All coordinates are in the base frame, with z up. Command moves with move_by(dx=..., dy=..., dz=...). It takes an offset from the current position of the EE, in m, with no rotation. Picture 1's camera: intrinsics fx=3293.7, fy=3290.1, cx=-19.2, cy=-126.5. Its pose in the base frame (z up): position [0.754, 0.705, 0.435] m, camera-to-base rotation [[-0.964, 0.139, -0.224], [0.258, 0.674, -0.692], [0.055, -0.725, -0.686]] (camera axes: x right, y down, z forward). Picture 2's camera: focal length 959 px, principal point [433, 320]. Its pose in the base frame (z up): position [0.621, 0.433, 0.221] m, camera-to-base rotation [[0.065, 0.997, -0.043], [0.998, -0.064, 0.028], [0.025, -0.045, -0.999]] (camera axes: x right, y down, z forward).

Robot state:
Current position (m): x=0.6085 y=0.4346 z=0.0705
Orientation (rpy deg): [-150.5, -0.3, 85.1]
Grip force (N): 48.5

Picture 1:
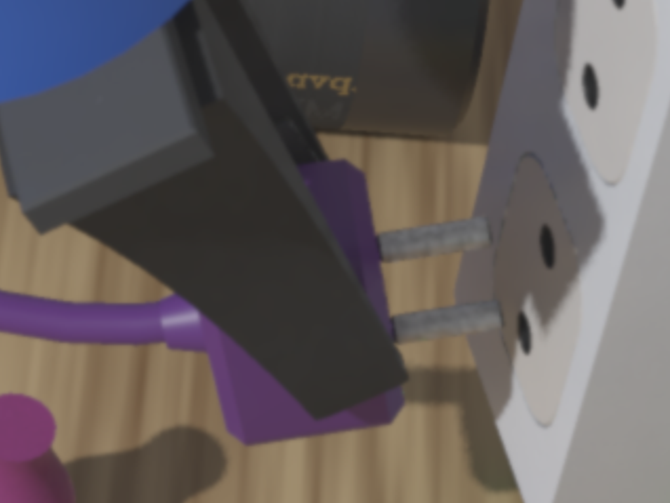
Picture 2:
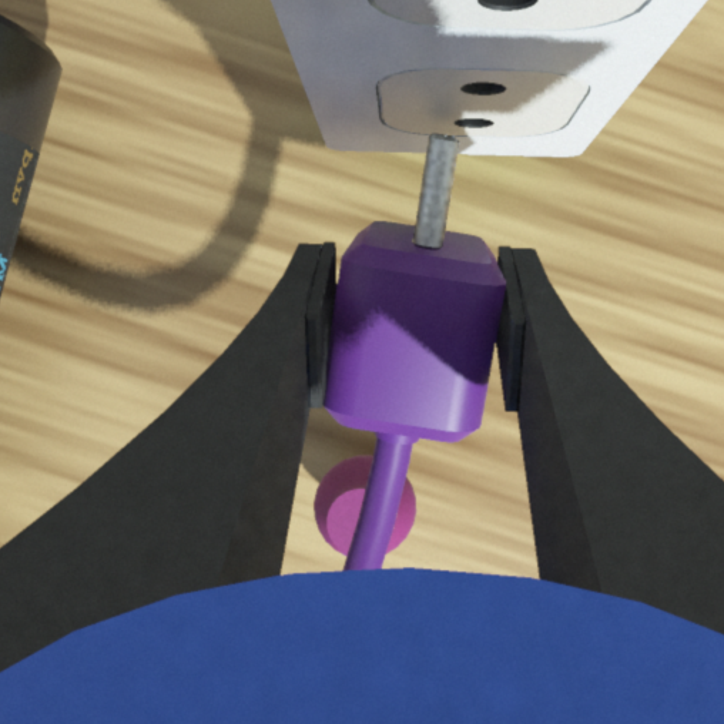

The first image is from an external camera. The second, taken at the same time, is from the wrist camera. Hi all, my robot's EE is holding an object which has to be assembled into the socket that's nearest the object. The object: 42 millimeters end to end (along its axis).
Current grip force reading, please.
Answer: 48.5 N

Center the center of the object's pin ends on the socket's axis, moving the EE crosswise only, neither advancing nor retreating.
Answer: move_by(dx=0.0004, dy=0.0049, dz=0.0015)
